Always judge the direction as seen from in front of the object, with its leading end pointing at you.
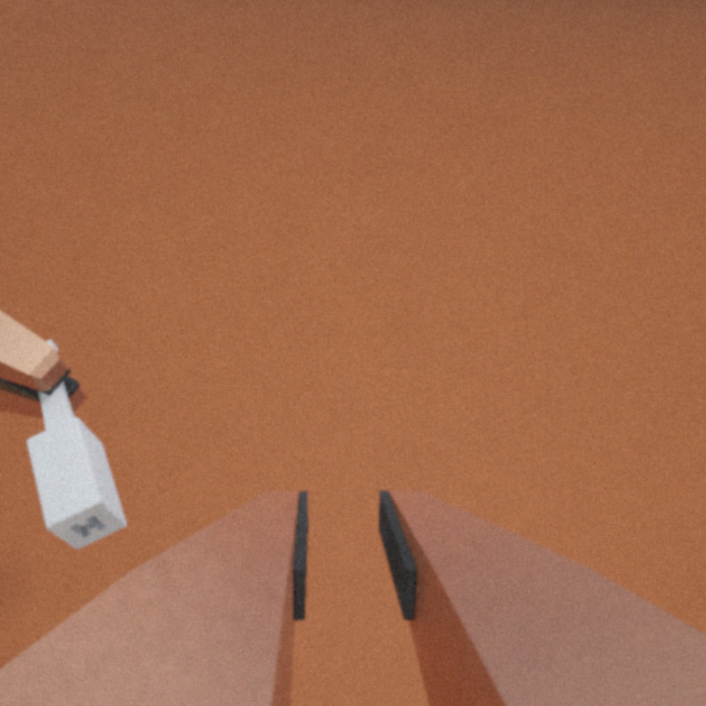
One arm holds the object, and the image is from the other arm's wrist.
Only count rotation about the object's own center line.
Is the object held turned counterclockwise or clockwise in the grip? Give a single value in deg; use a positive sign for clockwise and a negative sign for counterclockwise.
-5
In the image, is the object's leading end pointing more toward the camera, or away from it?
Toward
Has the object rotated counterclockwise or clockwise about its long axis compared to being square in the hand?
Counterclockwise
